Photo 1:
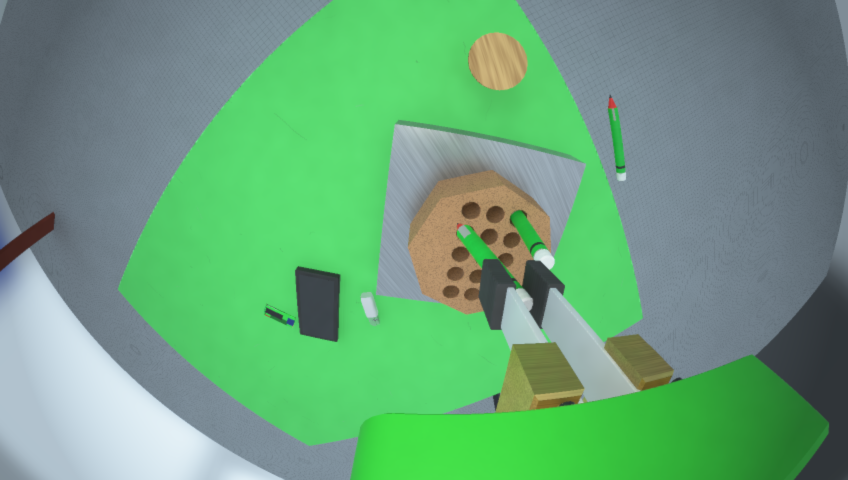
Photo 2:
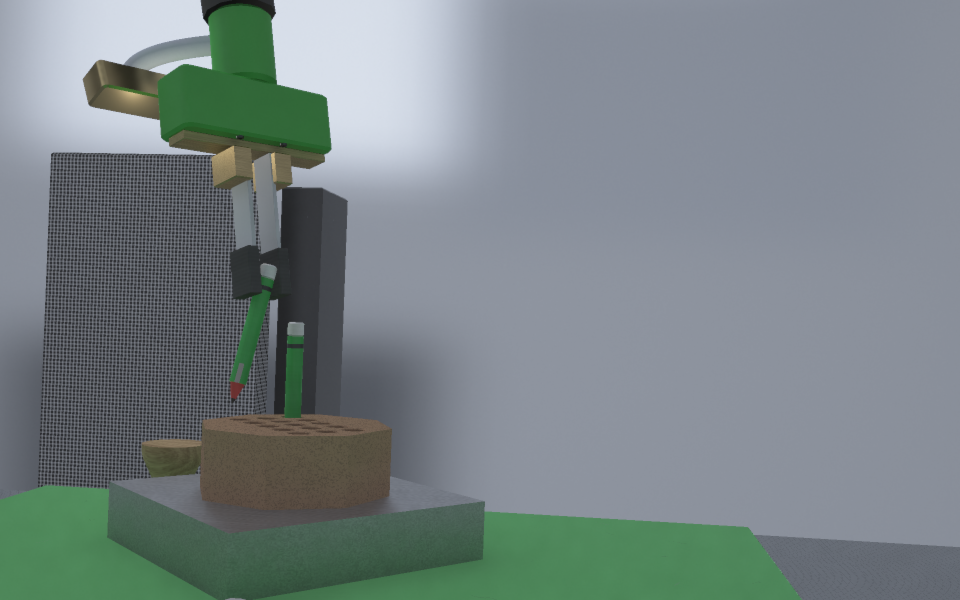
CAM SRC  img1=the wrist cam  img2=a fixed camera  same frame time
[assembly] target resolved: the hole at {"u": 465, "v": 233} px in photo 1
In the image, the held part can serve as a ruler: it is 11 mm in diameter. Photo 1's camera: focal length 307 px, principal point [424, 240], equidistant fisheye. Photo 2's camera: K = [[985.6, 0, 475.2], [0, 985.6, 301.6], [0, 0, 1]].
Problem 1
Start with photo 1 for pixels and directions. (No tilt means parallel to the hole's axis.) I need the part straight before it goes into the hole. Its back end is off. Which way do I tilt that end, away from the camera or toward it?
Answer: Toward the camera.
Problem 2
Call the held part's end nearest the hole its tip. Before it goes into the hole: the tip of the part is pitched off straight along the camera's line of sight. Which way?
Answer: Toward the lens
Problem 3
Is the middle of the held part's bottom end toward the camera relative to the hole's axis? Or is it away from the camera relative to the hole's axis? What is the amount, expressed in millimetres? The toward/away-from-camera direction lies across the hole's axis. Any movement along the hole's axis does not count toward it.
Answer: Toward, 15.4 mm
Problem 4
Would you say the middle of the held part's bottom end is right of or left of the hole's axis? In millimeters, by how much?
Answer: Left, 4.3 mm
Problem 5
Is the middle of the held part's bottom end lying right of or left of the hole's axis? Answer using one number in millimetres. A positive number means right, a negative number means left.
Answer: -4.3
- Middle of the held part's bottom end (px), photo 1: [457, 223]
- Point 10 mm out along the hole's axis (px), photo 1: [467, 239]
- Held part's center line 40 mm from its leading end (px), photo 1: [480, 251]
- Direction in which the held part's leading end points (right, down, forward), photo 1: [-0.26, -0.47, 0.85]
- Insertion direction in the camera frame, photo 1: [0.01, -0.47, 0.88]
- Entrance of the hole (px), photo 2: [254, 422]
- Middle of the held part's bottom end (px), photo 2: [232, 403]
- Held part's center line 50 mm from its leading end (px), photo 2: [252, 328]
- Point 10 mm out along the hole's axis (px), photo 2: [255, 406]
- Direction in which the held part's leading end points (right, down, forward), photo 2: [-0.22, 0.96, -0.20]
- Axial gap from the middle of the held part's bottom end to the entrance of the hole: 11.3 mm
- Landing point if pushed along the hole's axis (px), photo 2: [231, 421]
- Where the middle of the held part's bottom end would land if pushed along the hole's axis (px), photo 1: [456, 217]
